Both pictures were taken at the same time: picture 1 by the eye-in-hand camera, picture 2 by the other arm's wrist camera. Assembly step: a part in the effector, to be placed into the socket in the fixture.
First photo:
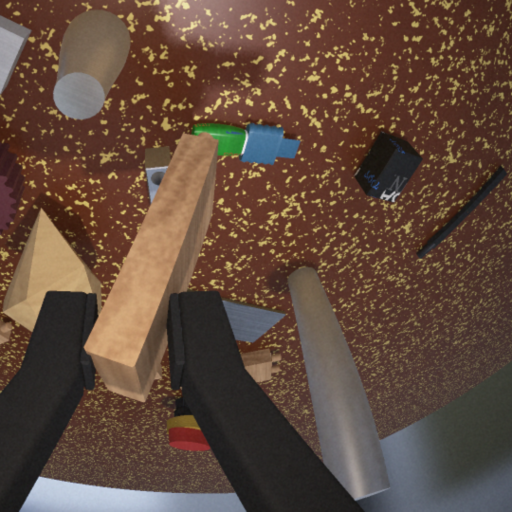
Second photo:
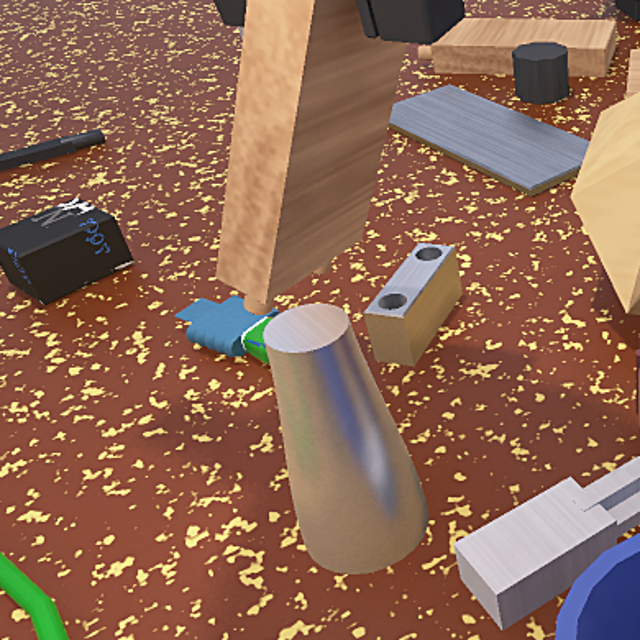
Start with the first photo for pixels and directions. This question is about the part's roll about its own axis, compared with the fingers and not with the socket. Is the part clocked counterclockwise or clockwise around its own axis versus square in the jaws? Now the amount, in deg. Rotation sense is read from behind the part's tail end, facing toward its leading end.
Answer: 5° counterclockwise
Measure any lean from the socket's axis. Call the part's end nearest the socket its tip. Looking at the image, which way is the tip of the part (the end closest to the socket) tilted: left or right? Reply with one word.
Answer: right
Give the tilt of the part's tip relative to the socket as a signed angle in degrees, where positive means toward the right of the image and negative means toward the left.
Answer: +22°
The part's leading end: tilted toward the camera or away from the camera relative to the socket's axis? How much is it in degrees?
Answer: 7° toward
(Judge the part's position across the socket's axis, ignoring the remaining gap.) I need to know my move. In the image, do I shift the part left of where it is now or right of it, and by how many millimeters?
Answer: Left of it, 16 mm
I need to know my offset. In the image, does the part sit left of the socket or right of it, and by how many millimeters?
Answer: Right of it, 16 mm
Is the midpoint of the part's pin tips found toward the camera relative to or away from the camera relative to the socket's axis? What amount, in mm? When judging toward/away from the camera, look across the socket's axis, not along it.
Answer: 21 mm toward
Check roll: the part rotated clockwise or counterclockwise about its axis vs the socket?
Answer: clockwise
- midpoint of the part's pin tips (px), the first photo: [204, 161]
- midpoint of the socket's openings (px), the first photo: [162, 199]
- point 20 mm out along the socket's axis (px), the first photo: [164, 237]
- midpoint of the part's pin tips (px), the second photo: [288, 287]
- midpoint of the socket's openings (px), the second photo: [411, 276]
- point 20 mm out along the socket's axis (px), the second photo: [395, 194]
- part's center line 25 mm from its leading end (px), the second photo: [308, 179]
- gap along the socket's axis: 9 mm
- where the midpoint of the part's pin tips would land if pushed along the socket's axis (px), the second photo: [300, 323]
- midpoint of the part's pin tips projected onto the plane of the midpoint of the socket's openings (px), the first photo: [201, 146]
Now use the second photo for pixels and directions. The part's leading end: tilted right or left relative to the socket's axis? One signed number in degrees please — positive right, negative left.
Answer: -22
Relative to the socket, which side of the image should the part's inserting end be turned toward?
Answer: Right
